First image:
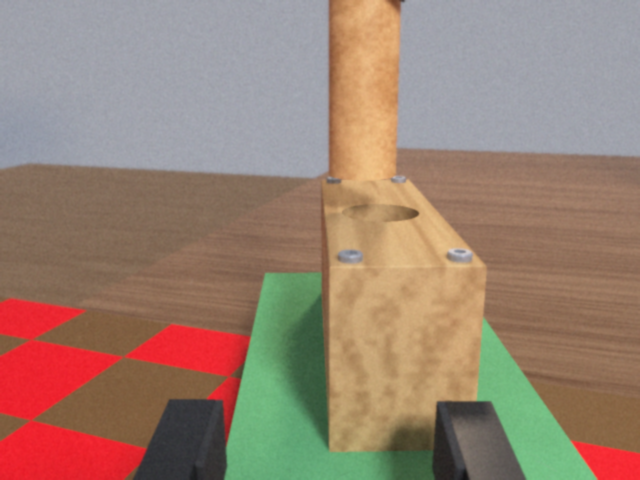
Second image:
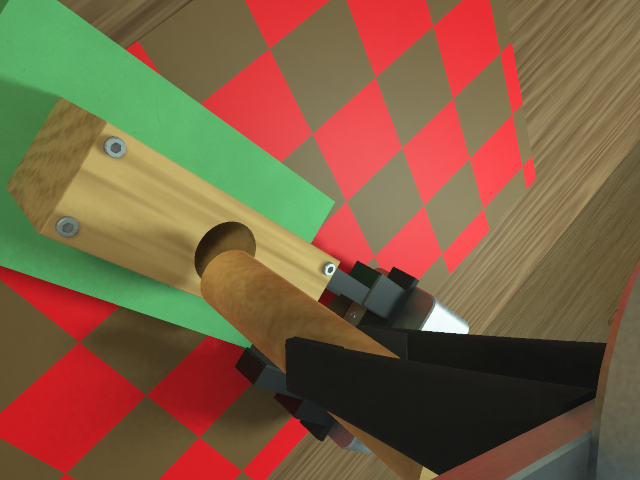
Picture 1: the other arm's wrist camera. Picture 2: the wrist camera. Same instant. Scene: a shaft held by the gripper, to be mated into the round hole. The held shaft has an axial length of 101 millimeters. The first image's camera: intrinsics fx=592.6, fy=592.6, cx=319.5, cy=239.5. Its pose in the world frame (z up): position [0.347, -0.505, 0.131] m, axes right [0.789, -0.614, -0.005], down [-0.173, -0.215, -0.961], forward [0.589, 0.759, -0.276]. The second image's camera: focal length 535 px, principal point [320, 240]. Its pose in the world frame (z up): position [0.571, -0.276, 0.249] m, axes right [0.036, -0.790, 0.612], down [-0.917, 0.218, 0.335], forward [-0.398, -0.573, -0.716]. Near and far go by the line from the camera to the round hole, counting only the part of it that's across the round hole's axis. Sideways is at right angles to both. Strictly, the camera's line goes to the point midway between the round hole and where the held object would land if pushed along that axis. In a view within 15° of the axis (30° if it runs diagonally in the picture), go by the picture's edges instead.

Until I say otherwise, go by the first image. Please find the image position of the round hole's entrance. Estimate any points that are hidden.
[380, 212]
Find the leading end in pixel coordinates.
[362, 174]
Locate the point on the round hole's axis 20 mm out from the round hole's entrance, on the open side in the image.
[381, 153]
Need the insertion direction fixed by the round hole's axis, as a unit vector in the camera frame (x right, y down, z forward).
[0.00, 0.96, 0.28]
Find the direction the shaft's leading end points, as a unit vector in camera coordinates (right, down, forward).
[0.01, 0.96, 0.28]
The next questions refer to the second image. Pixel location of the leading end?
[229, 279]
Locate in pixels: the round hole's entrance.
[226, 254]
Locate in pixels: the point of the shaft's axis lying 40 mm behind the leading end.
[294, 330]
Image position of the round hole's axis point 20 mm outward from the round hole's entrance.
[254, 274]
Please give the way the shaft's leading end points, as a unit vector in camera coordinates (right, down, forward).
[-0.62, -0.34, 0.71]
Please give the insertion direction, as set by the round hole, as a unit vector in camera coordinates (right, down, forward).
[-0.61, -0.33, 0.72]
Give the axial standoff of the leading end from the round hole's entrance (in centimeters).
1.27 cm
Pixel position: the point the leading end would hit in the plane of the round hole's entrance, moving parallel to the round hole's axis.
[212, 266]
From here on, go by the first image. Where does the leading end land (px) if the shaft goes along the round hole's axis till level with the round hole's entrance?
[361, 210]
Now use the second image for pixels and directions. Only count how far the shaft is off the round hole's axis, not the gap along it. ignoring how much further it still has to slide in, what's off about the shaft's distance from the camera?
it's too close
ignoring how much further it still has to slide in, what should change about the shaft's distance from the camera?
make it farther
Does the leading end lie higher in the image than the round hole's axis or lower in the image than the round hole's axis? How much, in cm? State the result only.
lower, 0.66 cm
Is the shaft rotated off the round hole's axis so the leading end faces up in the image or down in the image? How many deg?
0°
